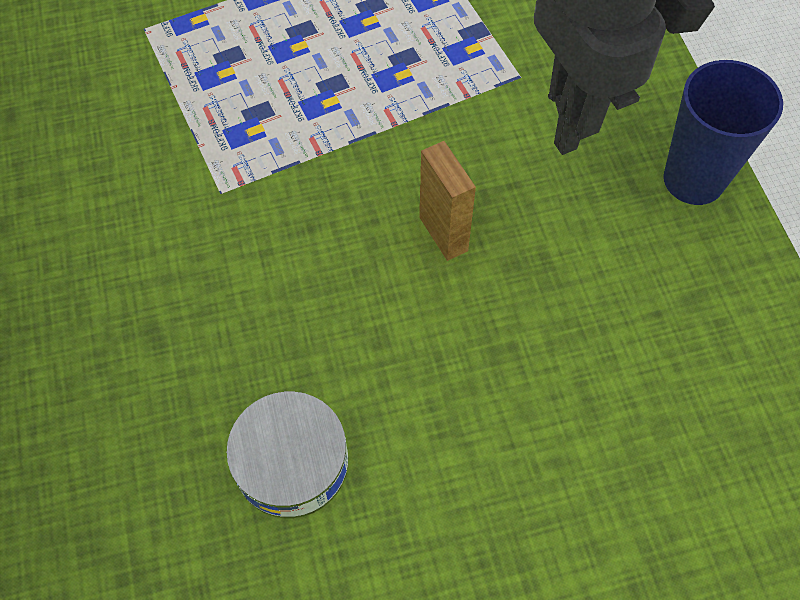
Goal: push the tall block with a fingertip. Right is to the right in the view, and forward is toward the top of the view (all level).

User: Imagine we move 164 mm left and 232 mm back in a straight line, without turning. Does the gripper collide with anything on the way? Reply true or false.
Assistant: false
